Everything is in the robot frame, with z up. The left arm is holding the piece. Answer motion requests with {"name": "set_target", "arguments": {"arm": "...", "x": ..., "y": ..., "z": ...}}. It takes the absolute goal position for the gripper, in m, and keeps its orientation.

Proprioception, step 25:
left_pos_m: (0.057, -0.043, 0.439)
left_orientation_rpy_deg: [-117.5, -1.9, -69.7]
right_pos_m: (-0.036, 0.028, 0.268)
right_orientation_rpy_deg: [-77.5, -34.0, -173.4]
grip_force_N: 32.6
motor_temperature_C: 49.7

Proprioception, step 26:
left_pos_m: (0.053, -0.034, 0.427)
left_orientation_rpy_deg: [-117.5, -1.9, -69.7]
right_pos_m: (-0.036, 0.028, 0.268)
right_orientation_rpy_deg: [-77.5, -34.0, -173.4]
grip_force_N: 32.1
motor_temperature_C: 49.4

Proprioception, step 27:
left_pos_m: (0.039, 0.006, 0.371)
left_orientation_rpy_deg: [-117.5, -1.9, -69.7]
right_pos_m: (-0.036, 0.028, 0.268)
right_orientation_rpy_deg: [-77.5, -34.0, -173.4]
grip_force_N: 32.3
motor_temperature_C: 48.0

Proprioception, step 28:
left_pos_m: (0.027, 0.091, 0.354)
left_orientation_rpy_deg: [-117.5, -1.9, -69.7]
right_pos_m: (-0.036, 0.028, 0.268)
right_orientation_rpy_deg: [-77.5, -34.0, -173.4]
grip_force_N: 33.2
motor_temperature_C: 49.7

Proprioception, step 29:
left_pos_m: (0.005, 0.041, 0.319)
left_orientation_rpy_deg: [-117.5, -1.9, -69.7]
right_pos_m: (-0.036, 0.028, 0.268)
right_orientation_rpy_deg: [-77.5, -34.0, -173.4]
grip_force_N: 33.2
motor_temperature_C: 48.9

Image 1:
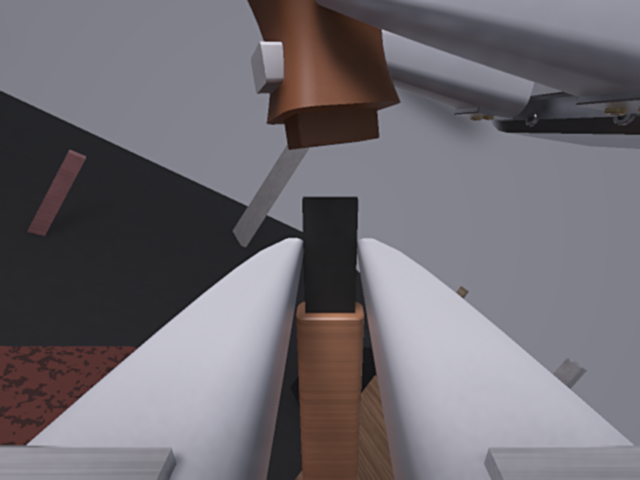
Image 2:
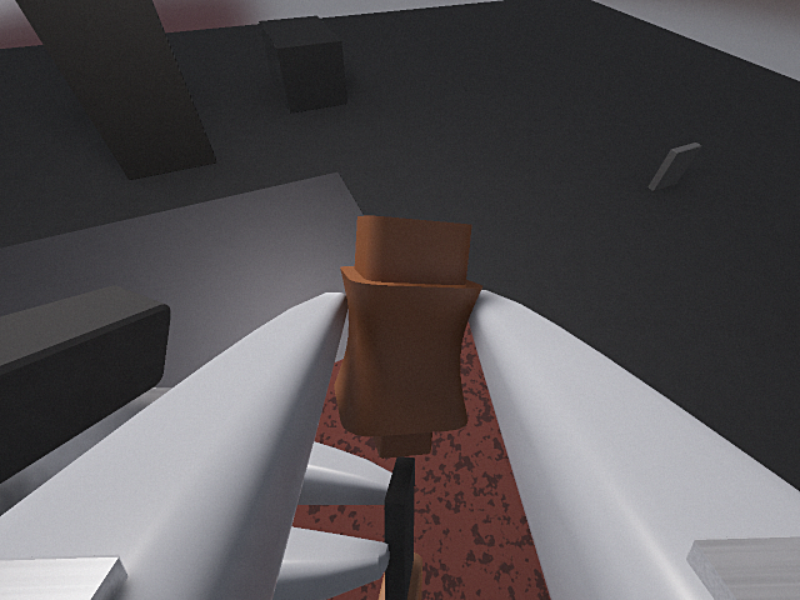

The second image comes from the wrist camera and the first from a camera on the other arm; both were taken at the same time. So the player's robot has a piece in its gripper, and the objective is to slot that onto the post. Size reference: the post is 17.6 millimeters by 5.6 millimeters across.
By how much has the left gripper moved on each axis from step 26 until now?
(-0.048, 0.075, -0.108)

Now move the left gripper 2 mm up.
{"name": "set_target", "arguments": {"arm": "left", "x": 0.005, "y": 0.041, "z": 0.321}}
